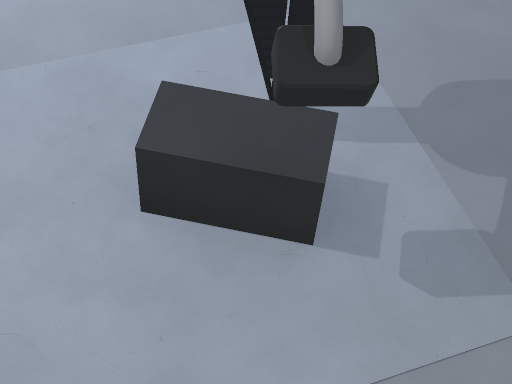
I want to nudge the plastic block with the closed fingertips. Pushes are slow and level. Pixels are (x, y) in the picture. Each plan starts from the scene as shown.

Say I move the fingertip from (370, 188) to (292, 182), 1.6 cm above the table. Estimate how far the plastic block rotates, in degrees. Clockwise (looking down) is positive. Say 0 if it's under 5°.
0

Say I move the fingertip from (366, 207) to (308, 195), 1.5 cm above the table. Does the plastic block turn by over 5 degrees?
No

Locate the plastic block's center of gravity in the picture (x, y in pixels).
(237, 163)
